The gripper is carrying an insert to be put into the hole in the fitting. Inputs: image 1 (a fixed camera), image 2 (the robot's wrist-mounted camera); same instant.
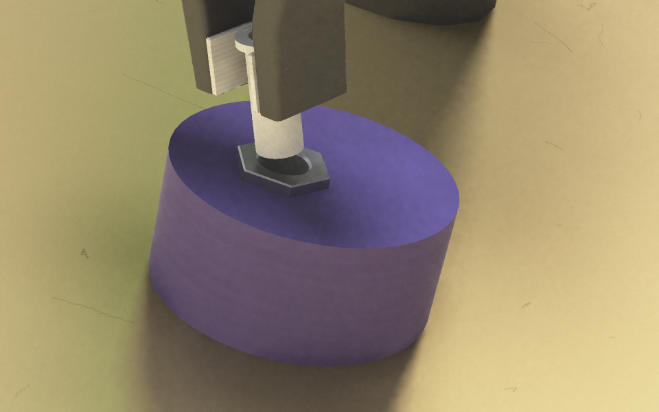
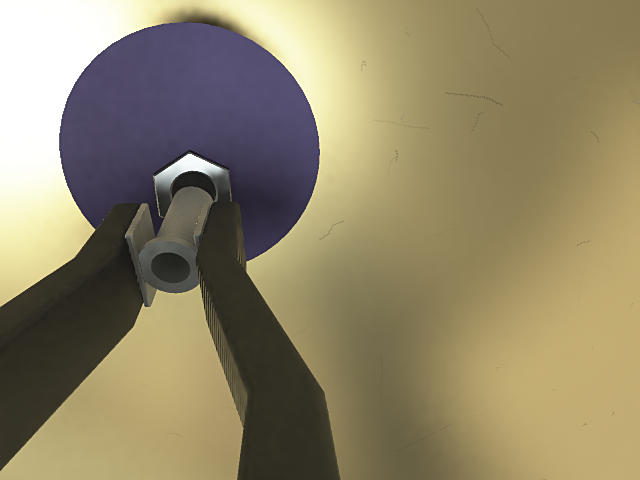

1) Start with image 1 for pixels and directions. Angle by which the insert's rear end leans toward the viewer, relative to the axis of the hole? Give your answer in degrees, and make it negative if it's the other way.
0
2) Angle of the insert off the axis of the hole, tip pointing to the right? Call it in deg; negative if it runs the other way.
16
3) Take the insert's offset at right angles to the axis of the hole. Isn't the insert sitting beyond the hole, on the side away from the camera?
No
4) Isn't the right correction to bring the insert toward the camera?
No
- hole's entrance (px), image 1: (284, 161)
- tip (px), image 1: (279, 148)
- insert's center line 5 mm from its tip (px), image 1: (277, 129)
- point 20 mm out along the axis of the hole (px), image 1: (299, 89)
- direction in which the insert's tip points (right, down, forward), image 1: [0.08, 0.88, 0.47]
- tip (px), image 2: (193, 204)
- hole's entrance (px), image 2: (194, 193)
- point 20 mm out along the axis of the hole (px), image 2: (193, 216)
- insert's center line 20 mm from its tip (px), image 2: (179, 243)
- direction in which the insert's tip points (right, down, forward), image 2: [-0.02, -0.57, 0.82]
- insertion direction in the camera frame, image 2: [-0.22, -0.39, 0.90]
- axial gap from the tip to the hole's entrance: 3.9 mm
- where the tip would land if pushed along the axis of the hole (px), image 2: (193, 200)
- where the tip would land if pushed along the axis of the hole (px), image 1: (276, 161)
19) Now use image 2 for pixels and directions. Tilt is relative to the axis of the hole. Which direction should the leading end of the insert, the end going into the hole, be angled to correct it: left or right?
left
